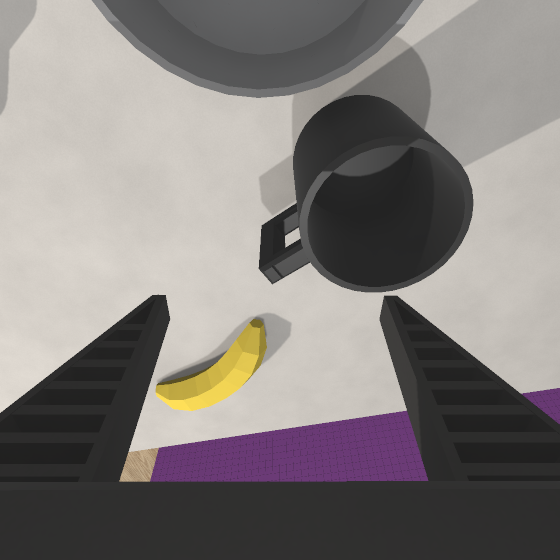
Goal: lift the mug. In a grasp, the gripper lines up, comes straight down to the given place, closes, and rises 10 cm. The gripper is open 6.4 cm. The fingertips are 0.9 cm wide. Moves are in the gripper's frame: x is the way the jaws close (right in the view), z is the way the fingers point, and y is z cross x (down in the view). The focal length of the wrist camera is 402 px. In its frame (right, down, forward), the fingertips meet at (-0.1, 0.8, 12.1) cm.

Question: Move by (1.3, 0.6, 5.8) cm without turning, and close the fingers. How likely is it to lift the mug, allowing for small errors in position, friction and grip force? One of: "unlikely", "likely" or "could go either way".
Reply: unlikely
